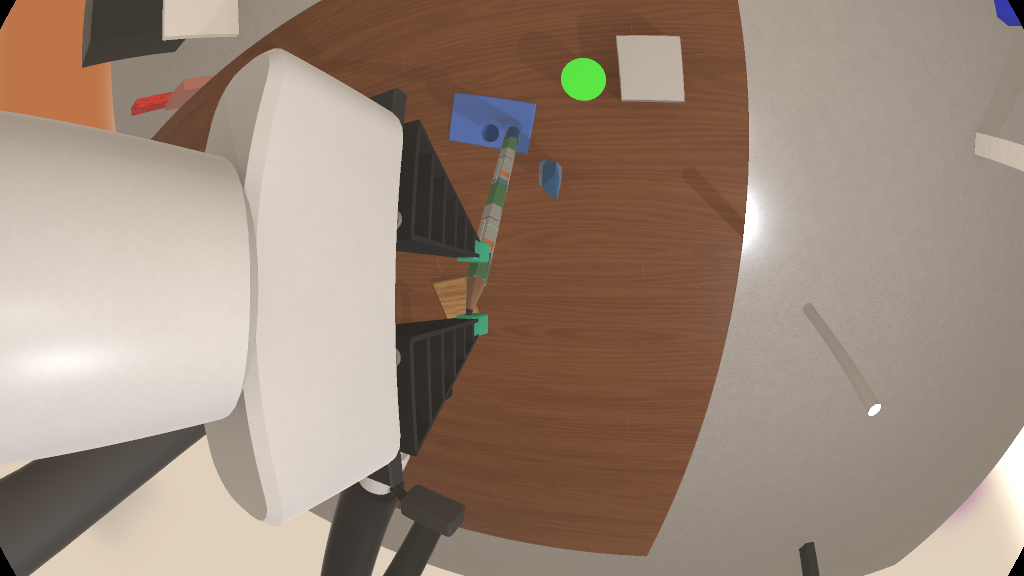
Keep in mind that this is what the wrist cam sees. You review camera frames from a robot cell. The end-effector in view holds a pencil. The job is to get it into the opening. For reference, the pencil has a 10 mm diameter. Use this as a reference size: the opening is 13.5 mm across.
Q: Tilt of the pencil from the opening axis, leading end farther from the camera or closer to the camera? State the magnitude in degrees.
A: 3° farther
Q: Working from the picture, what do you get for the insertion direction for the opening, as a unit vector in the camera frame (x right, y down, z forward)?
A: [0.28, -0.45, 0.85]
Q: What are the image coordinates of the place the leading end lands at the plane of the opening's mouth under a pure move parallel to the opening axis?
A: (516, 131)
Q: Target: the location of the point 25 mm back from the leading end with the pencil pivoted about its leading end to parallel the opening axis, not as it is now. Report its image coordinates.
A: (502, 133)
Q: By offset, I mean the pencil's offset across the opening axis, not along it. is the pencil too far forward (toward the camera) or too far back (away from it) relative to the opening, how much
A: too far forward, 19.7 mm
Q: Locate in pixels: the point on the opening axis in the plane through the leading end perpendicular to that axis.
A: (486, 133)
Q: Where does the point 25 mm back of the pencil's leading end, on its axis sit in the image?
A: (508, 151)
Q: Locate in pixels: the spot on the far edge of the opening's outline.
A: (481, 134)
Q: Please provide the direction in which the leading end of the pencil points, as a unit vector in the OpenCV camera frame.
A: [0.13, -0.82, 0.56]
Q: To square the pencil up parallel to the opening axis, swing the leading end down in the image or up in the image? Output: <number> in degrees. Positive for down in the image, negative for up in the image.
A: 28
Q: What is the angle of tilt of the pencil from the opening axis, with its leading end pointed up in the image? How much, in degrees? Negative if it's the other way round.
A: 28
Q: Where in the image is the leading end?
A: (513, 131)
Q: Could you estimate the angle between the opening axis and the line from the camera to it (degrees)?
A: 20
